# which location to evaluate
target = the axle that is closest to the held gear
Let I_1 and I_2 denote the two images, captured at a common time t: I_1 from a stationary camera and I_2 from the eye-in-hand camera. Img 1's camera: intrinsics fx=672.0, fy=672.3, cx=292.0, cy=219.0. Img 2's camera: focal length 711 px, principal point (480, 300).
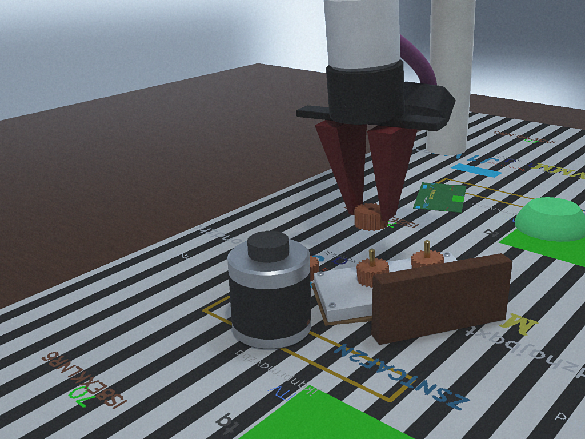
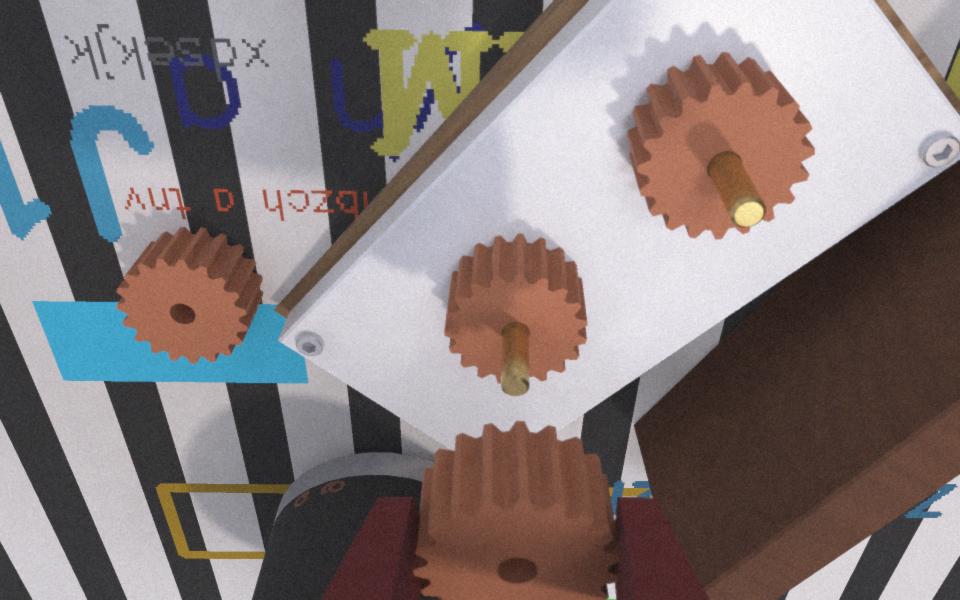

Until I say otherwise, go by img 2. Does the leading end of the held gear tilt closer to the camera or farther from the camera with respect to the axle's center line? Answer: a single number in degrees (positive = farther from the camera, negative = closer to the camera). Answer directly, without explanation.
4
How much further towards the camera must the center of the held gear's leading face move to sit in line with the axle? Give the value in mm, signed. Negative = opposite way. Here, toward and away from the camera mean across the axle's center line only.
-1
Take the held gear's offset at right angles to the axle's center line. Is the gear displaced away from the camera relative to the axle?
No
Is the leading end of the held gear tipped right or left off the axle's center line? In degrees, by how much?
Left, 2°
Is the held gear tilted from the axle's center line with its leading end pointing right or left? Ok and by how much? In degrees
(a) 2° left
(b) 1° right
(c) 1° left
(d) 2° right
a
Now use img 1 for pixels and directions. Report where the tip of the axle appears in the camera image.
(371, 249)
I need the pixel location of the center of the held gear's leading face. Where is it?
(371, 224)
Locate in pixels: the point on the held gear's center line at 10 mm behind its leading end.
(371, 213)
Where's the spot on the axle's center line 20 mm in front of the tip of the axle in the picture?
(370, 228)
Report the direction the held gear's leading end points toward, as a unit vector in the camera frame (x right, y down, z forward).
[0.02, 0.93, 0.37]
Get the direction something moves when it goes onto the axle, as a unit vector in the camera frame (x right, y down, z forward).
[0.10, 0.91, 0.40]
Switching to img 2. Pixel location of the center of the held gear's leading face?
(514, 490)
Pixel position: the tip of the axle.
(515, 388)
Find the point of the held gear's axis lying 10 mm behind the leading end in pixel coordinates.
(516, 545)
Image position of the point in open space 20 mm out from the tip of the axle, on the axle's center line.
(514, 479)
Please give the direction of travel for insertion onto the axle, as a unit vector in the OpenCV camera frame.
[0.04, -0.60, 0.80]
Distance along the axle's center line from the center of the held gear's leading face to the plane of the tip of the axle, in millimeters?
23 mm
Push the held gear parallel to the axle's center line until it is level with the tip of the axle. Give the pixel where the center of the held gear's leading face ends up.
(515, 384)
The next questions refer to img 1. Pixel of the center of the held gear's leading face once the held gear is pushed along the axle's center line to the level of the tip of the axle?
(372, 248)
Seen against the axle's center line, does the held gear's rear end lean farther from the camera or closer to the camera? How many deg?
Farther, 2°
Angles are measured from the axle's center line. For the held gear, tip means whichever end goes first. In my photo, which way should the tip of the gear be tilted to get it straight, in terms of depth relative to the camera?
Away from the camera
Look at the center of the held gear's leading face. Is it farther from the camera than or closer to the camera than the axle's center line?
Farther
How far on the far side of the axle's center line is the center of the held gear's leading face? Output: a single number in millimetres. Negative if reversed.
1
